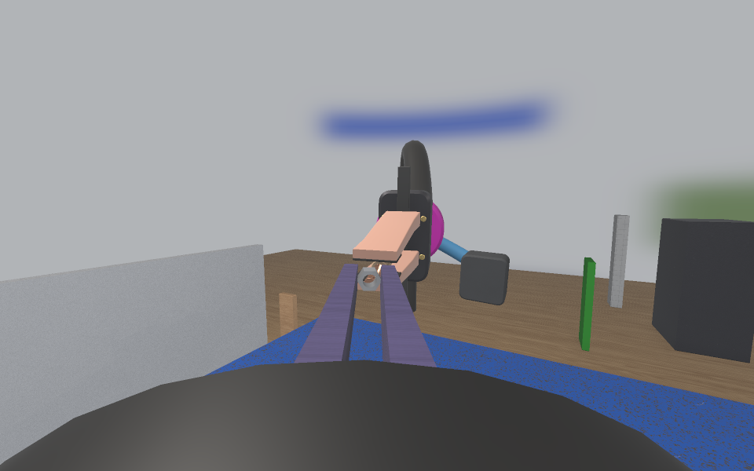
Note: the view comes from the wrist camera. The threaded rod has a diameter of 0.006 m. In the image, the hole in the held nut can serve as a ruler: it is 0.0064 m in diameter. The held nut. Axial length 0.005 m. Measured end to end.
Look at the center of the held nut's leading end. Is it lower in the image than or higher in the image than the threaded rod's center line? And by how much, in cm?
higher, 0.46 cm

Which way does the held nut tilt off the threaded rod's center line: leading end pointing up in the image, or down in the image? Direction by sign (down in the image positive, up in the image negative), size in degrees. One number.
-1

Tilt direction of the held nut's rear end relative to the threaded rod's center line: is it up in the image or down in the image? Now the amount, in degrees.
down, 1°

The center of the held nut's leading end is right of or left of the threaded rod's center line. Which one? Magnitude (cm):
right, 0.01 cm
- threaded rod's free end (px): (369, 283)
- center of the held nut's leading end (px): (368, 276)
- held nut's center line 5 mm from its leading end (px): (369, 281)
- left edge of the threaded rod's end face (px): (364, 282)
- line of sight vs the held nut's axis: 23°
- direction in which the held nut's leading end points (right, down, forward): [-0.14, -0.25, 0.96]
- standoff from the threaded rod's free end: 0.30 cm
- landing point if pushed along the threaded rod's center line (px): (370, 274)
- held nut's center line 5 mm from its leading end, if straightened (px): (365, 280)
